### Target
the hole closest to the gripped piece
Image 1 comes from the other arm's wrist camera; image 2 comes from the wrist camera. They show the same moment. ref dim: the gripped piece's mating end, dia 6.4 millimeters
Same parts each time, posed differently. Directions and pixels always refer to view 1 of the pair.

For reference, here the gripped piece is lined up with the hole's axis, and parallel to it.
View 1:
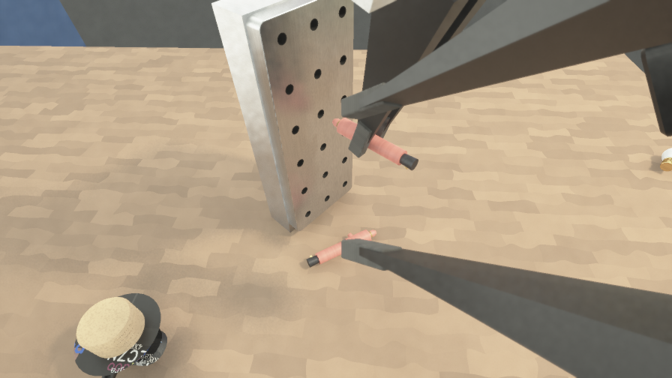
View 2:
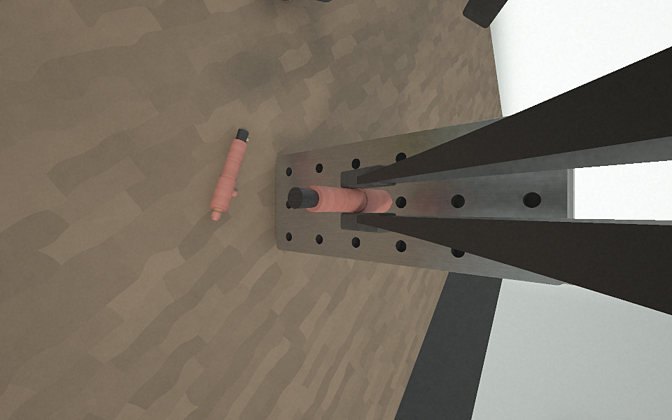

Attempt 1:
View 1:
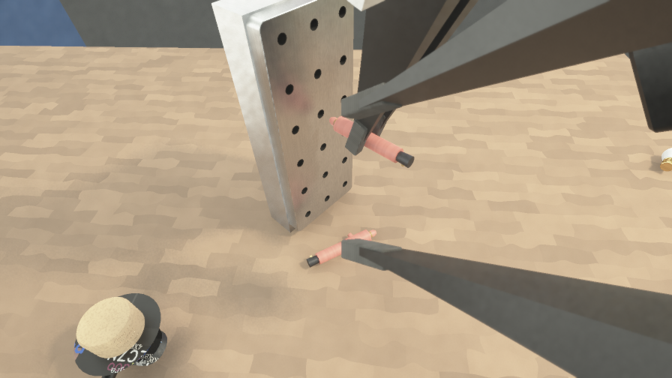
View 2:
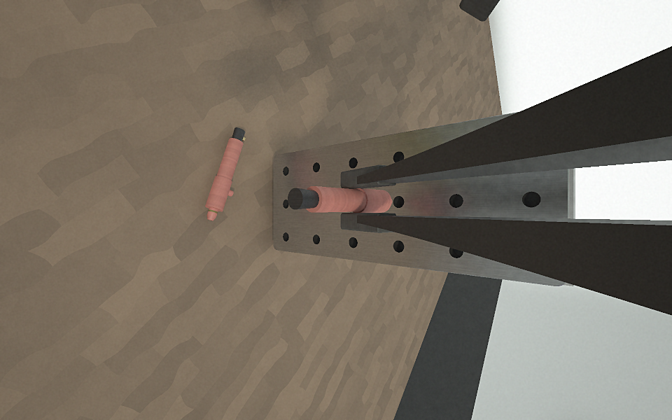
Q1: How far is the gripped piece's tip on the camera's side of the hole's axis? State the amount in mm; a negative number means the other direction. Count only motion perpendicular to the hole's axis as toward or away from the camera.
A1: -0.1

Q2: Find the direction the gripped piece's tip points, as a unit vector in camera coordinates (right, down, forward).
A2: [-0.73, -0.49, 0.47]

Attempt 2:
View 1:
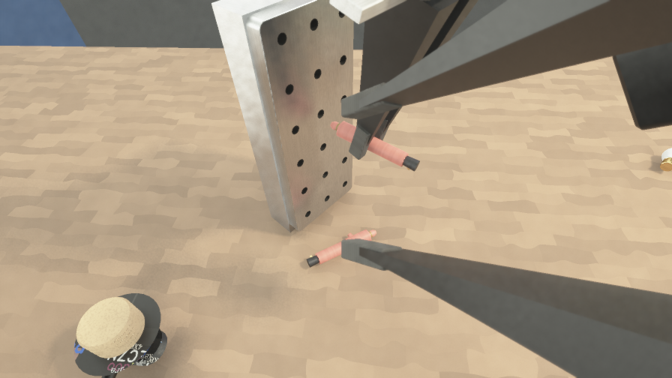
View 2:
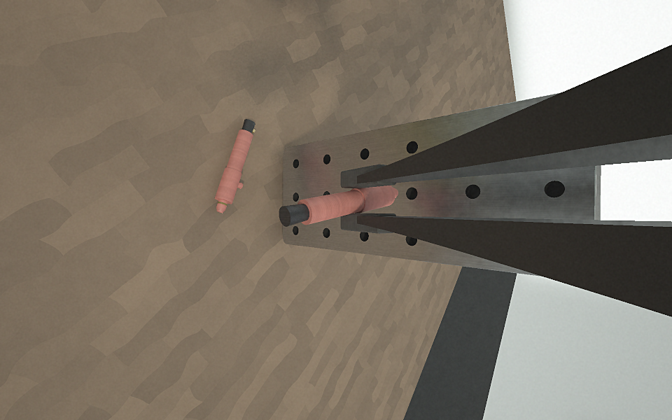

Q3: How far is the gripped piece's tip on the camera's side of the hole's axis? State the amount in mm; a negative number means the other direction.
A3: -2.6

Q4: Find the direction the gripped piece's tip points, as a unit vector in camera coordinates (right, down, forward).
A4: [-0.83, -0.47, 0.30]

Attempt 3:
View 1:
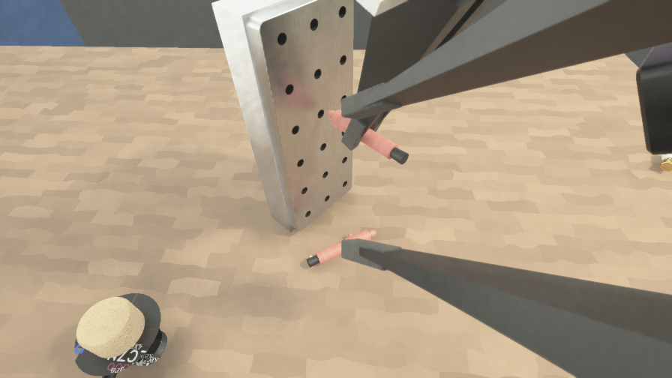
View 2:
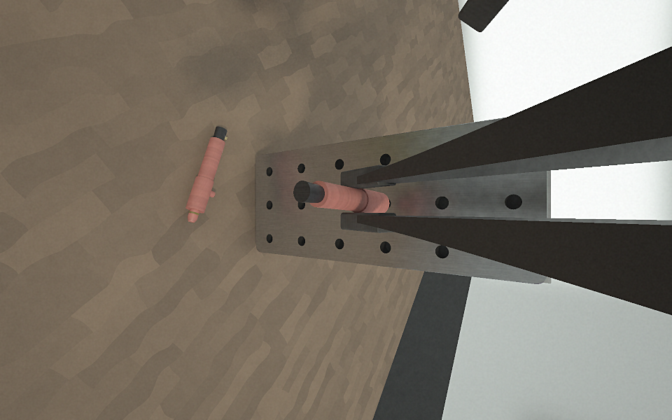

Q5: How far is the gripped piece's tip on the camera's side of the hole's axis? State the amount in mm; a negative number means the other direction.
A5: 2.4

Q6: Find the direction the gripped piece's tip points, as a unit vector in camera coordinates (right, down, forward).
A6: [-0.69, -0.53, 0.50]

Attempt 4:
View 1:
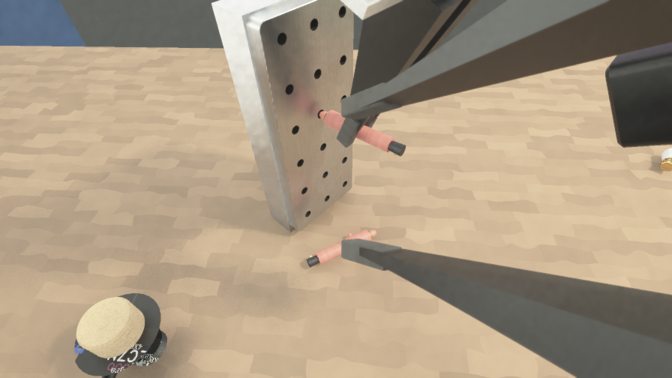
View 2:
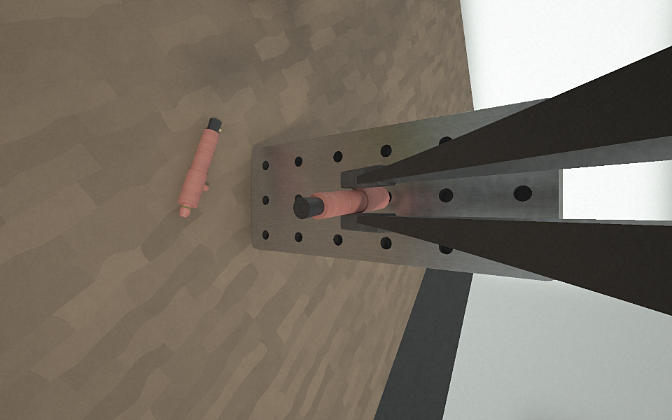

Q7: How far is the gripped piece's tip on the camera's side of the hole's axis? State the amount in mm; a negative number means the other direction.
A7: 0.1

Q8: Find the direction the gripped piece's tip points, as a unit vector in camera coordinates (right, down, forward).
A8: [-0.79, -0.44, 0.42]
